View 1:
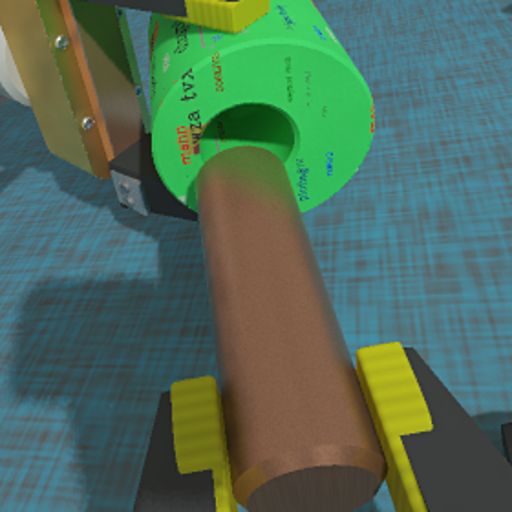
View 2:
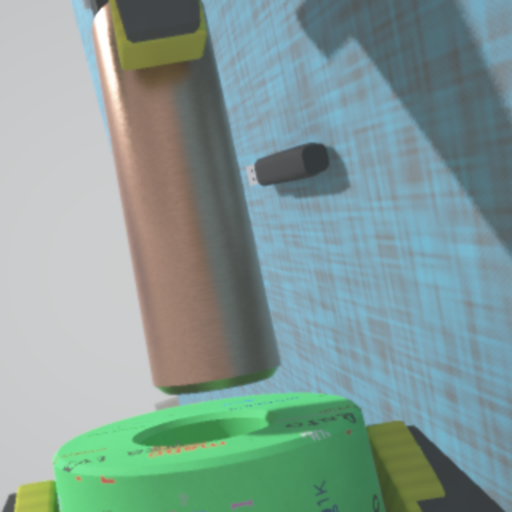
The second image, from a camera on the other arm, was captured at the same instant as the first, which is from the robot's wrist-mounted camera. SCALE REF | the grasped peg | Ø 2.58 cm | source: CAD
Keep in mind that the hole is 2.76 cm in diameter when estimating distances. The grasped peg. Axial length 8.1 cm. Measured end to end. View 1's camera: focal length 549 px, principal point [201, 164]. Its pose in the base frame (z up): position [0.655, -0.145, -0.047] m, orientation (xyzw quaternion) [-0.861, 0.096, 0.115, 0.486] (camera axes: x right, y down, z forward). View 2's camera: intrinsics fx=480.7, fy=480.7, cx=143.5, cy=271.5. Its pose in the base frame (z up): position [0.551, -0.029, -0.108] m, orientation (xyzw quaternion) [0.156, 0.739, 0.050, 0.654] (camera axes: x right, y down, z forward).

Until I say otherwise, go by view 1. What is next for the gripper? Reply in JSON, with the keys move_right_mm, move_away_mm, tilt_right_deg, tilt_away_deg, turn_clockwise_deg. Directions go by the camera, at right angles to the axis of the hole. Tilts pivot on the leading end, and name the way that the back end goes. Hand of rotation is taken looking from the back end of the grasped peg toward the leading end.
{"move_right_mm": 4.2, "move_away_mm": -3.7, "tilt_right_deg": 0, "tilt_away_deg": 0, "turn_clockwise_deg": 0}
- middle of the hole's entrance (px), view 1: [247, 147]
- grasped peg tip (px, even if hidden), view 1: [240, 179]
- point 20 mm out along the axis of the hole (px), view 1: [260, 193]
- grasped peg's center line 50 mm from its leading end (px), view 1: [275, 331]
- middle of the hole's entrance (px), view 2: [204, 426]
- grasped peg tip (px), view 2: [218, 383]
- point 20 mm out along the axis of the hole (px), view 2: [186, 329]
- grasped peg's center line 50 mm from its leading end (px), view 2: [172, 149]
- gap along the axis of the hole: 8.3 mm
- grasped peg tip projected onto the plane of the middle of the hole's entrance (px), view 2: [226, 426]
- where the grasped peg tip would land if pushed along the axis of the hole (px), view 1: [236, 161]
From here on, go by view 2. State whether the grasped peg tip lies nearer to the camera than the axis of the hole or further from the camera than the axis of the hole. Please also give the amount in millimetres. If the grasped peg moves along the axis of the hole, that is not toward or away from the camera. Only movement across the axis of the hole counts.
nearer, 3.6 mm
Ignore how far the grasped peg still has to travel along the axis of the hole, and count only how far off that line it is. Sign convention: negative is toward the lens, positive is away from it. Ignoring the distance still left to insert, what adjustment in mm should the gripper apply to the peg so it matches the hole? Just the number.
3.6
